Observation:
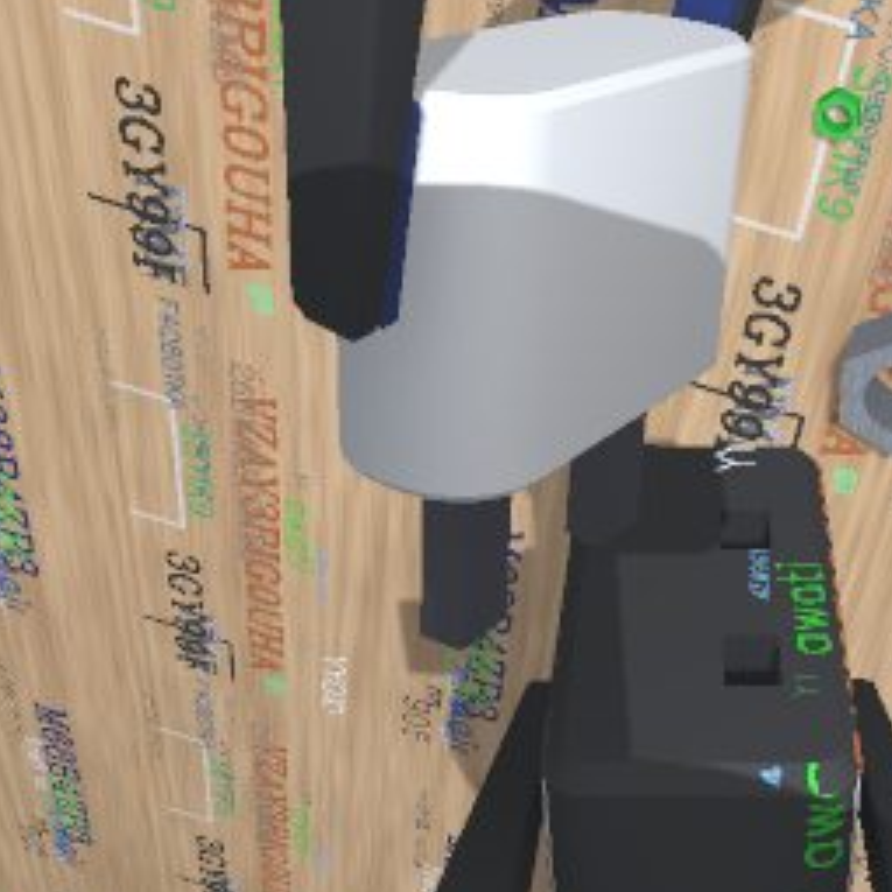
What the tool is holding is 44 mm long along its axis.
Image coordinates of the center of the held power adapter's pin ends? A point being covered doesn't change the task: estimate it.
[537, 577]

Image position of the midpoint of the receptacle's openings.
[748, 590]

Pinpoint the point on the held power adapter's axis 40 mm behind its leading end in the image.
[562, 103]

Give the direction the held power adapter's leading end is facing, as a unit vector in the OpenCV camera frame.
[-0.11, 0.85, 0.51]

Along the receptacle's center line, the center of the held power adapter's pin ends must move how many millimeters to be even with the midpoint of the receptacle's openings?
7 mm

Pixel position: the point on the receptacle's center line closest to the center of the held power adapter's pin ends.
[749, 526]

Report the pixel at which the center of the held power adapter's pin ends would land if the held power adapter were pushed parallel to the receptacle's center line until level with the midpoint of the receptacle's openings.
[542, 643]

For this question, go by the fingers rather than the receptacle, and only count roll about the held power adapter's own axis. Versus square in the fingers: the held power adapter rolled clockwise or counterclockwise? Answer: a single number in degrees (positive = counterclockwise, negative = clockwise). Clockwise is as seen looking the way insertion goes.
0

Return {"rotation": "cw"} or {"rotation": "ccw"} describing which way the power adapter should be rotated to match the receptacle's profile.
{"rotation": "ccw"}

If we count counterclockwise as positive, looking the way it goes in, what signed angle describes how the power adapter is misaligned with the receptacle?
-27°

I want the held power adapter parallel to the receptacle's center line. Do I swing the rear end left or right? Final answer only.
left

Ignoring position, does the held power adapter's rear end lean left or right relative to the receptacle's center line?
right

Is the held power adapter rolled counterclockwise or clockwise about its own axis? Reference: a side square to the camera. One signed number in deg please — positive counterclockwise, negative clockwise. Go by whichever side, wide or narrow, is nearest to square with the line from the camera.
-31

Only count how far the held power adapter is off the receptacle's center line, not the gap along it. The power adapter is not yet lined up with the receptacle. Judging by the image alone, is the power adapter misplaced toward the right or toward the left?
Toward the left

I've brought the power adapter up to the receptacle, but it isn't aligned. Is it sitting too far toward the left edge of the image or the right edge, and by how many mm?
The left edge, 19 mm

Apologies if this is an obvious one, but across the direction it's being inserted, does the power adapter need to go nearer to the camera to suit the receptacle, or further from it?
further

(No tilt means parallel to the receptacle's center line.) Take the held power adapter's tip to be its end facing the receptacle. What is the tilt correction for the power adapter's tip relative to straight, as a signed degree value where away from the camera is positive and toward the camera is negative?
+4°

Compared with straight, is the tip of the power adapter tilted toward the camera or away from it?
The tip is tilted 4° toward the camera.

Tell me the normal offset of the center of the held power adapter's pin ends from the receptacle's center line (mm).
21 mm
